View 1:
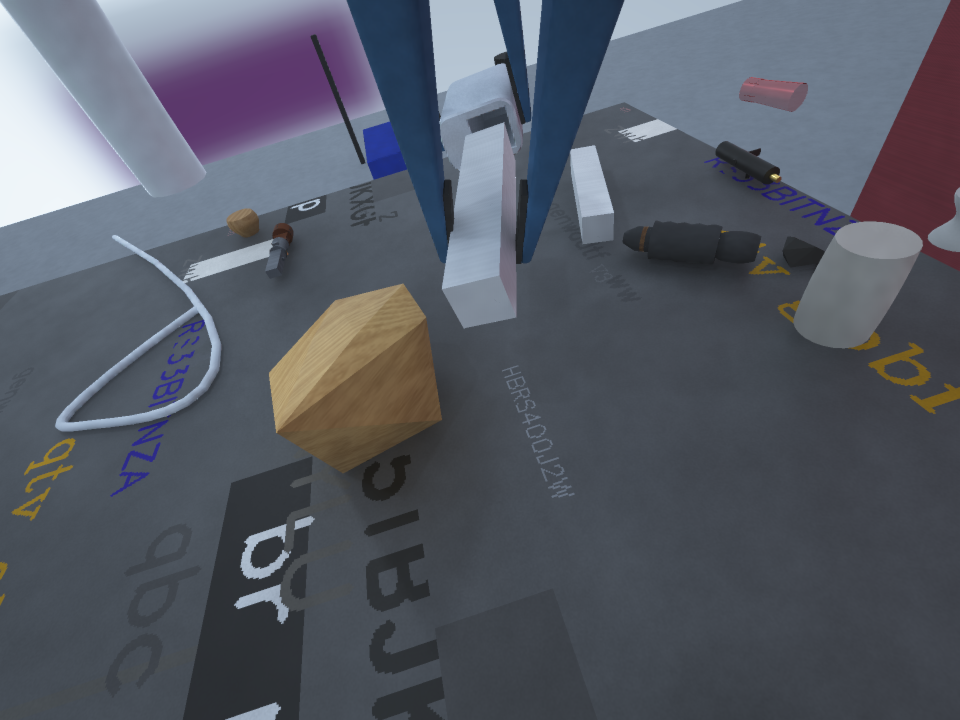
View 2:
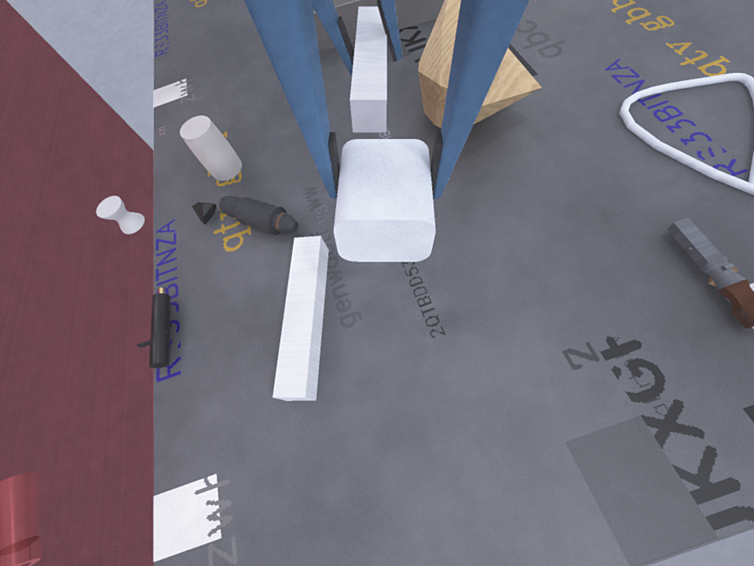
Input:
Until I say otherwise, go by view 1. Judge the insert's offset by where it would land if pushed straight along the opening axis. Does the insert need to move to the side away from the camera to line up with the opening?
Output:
Yes

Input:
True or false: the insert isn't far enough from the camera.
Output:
True

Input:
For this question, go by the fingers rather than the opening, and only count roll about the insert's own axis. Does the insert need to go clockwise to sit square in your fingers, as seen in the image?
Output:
Yes
